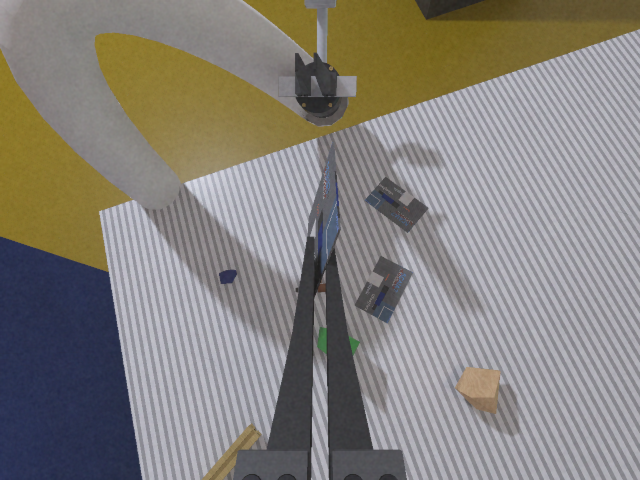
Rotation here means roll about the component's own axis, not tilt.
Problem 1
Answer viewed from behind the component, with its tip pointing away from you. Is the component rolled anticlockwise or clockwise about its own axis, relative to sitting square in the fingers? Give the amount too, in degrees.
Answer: clockwise, 16°

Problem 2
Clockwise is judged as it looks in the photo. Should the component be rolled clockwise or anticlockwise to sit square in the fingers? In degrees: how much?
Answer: anticlockwise, 16°

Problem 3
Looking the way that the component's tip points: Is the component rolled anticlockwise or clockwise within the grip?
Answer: clockwise

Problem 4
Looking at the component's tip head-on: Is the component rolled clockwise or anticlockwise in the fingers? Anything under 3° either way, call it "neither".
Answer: anticlockwise
